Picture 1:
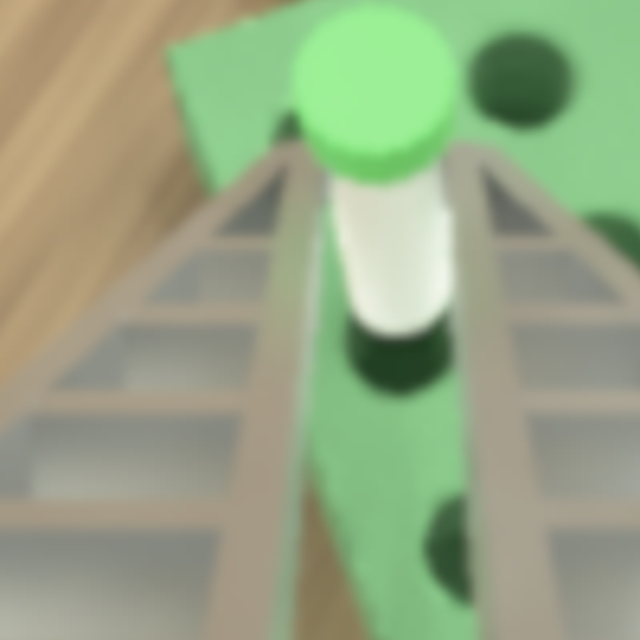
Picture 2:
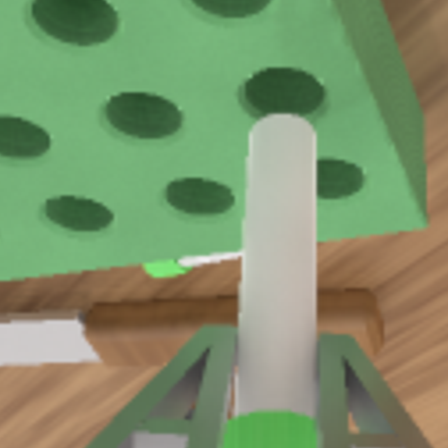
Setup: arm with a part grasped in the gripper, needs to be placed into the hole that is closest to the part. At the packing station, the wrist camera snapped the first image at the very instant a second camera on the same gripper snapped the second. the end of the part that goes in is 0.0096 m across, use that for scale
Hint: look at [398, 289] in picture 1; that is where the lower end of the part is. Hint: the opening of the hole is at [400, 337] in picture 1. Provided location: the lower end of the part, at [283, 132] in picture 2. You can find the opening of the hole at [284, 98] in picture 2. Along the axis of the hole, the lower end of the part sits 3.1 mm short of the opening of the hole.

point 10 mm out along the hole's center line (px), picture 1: [401, 305]
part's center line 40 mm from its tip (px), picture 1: [379, 128]
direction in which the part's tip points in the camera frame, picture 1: [0.04, 0.40, 0.92]
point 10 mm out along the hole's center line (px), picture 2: [279, 155]
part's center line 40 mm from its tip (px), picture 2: [275, 410]
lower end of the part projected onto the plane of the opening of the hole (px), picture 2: [284, 115]
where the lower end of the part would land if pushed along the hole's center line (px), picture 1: [398, 299]
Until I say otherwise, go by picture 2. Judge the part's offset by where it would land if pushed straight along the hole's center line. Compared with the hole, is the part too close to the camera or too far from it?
Too far
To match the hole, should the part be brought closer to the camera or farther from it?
Closer
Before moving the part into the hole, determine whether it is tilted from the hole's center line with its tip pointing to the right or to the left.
left
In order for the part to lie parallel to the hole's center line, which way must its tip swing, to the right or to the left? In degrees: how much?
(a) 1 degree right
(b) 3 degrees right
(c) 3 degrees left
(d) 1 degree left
b
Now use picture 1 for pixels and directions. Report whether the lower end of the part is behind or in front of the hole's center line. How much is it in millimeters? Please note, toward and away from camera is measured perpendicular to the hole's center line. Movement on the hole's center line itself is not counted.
behind, 3.9 mm
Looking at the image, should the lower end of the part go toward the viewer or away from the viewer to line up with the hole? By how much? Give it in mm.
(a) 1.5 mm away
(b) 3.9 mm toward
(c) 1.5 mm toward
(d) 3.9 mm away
b
